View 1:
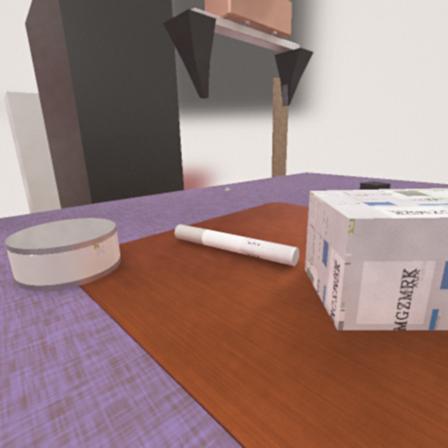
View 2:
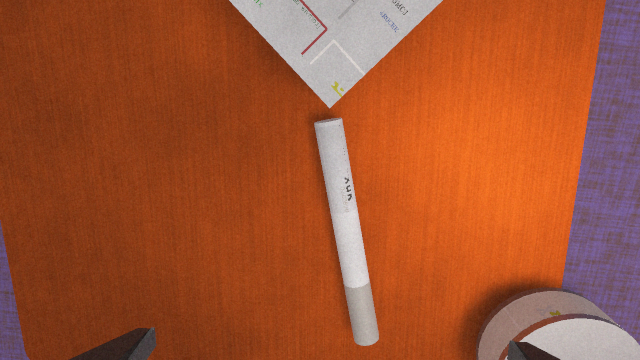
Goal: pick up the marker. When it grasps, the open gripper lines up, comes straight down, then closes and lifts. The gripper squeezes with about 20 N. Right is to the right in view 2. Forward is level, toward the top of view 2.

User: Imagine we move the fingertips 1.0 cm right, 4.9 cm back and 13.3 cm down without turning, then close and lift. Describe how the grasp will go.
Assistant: It's held firmly, and lifts cleanly.

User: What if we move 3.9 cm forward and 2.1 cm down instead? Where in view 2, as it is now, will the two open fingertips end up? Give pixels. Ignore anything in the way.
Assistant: [172, 185] and [493, 193]

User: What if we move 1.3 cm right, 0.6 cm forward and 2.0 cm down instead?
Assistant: [218, 283] and [524, 293]
